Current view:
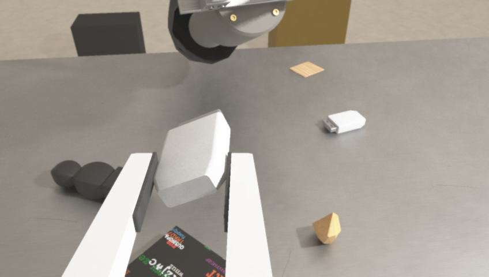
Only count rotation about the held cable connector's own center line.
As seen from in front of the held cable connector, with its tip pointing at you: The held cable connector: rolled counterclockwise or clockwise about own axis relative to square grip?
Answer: Clockwise

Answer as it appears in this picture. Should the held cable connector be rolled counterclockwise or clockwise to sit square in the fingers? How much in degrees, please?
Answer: Clockwise, 23°

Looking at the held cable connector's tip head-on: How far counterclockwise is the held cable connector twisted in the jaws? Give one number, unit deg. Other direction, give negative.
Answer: -23

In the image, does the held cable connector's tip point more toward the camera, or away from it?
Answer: Away
